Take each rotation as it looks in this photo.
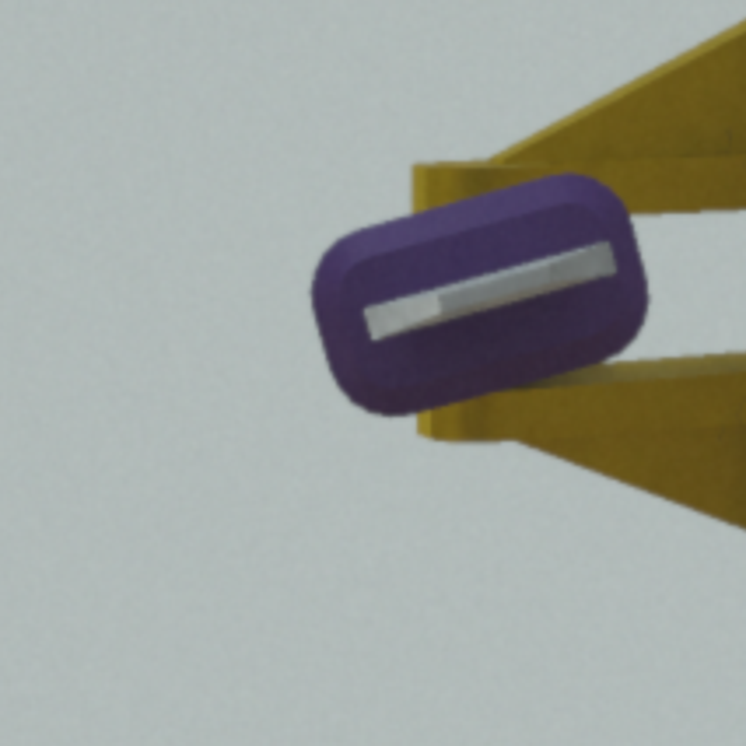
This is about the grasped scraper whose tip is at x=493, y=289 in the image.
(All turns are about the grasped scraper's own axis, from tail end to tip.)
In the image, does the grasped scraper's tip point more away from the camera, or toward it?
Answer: toward
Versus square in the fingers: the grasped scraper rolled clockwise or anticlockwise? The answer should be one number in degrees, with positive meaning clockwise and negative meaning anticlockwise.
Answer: -14.8
